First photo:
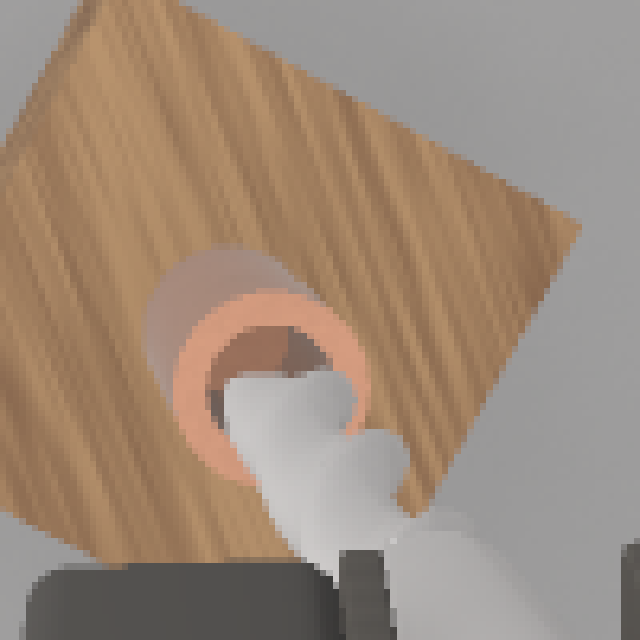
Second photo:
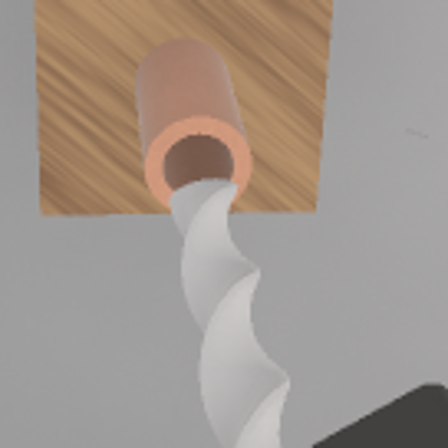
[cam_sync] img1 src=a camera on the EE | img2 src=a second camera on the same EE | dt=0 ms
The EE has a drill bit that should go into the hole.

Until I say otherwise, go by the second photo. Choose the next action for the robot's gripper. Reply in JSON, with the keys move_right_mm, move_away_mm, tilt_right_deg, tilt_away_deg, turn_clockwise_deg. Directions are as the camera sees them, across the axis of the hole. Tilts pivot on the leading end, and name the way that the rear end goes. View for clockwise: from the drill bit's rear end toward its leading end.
{"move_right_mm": 0.0, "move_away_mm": -0.2, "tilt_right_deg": -1, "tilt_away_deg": 0, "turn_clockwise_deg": 0}
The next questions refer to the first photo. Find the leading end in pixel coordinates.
[286, 406]
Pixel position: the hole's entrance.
[271, 389]
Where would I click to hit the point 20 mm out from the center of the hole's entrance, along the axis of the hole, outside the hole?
[313, 445]
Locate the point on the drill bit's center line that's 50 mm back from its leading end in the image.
[415, 595]
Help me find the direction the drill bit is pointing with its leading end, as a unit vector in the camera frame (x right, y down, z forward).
[-0.07, -0.10, 0.99]
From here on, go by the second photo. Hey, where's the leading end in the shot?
[203, 194]
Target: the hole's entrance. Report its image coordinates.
[198, 167]
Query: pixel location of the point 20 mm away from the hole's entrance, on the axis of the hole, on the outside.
[213, 246]
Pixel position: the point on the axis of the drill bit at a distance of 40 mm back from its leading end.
[245, 386]
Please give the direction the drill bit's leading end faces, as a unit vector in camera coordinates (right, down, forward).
[-0.03, -0.50, 0.86]
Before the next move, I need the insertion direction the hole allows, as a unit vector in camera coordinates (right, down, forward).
[-0.02, -0.51, 0.86]
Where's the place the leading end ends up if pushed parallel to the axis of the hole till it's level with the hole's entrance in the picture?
[198, 168]
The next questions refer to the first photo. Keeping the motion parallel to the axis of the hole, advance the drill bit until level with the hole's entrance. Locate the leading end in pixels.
[272, 387]
